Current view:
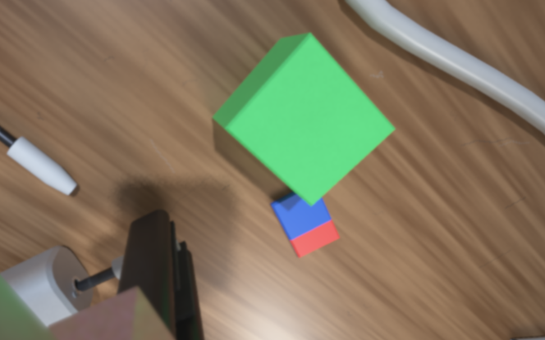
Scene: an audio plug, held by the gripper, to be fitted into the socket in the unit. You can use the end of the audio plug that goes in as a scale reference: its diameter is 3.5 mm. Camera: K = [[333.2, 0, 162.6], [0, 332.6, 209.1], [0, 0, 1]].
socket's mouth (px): (77, 284)
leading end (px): (79, 287)
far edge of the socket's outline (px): (80, 283)
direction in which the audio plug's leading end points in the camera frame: [-0.88, 0.43, 0.19]
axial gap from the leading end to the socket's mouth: 1 mm
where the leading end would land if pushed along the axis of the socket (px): (76, 288)
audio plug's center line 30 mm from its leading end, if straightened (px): (164, 248)
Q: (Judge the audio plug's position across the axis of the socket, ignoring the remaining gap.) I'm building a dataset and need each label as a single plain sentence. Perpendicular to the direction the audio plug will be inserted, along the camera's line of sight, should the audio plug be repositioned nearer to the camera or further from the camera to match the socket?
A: It should be repositioned further from the camera.
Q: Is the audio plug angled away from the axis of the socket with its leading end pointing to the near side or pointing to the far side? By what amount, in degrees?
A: far side, 2 deg
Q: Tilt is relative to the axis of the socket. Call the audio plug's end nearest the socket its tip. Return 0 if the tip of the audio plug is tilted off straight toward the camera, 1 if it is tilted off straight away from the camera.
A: 1
